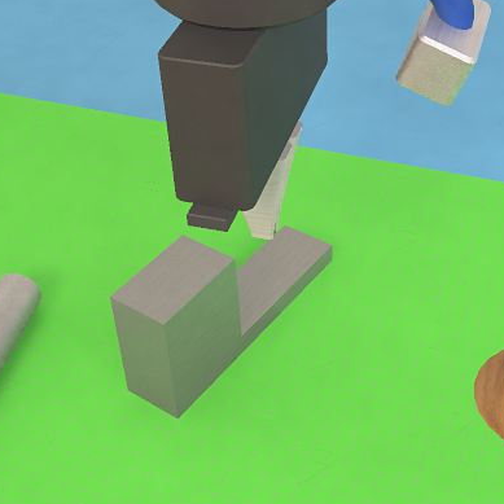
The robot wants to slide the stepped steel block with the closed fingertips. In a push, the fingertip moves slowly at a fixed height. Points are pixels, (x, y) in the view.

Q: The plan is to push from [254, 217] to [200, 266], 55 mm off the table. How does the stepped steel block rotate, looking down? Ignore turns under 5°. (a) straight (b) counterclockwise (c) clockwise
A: a
